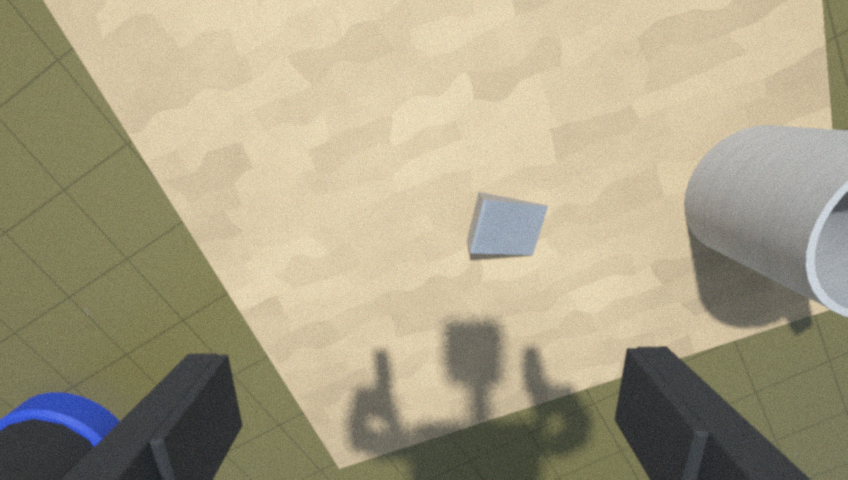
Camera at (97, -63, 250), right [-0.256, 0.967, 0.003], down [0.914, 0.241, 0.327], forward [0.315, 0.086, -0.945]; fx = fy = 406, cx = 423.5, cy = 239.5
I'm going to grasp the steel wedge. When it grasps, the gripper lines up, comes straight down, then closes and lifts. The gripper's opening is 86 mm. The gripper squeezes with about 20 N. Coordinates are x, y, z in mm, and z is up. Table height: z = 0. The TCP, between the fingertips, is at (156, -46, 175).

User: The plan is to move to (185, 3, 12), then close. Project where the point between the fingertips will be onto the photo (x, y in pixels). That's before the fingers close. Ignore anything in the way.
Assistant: (487, 267)

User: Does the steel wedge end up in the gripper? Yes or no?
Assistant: No

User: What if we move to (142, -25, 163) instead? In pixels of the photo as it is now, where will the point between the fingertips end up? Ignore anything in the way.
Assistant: (525, 326)
